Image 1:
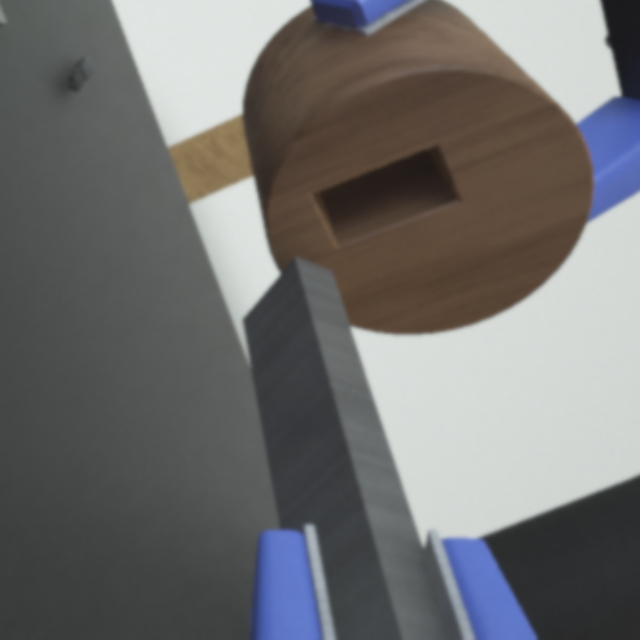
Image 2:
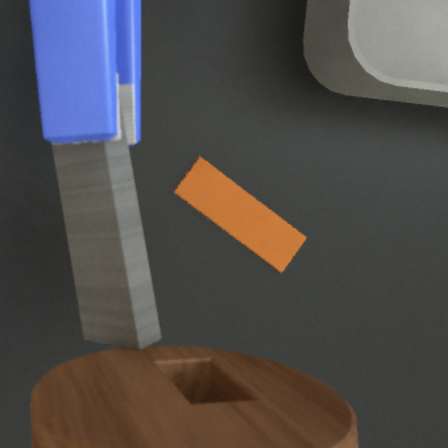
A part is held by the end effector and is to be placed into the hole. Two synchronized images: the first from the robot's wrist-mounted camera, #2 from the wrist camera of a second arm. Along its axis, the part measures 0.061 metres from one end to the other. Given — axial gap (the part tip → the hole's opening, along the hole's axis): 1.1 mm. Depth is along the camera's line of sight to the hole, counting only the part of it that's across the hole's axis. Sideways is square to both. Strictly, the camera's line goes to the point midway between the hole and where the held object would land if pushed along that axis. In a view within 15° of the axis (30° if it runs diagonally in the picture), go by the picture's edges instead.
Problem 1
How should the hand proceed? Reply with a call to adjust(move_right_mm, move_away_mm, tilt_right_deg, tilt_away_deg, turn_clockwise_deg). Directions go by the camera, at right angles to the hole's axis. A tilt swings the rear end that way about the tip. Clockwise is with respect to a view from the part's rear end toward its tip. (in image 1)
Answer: adjust(21.0, -12.9, -1, -7, 35)
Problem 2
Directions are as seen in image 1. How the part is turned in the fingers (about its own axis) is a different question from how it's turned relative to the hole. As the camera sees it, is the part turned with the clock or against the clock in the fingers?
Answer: with
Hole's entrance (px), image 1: [385, 198]
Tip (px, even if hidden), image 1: [285, 293]
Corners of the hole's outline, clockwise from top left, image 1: [312, 195], [436, 147], [458, 201], [338, 246]
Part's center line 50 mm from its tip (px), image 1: [366, 613]
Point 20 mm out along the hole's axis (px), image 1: [423, 278]
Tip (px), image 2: [121, 340]
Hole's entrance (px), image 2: [202, 378]
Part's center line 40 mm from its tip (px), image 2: [92, 169]
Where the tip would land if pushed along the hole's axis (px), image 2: [122, 345]
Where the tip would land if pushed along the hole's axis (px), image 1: [284, 289]
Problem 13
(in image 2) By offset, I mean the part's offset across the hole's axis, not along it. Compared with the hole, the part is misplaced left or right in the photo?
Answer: Left
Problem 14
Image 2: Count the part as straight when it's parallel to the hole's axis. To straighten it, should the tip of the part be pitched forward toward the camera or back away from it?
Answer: The tip should be pitched forward toward the camera.
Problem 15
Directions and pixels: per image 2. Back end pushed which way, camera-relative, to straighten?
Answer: Away from the camera.
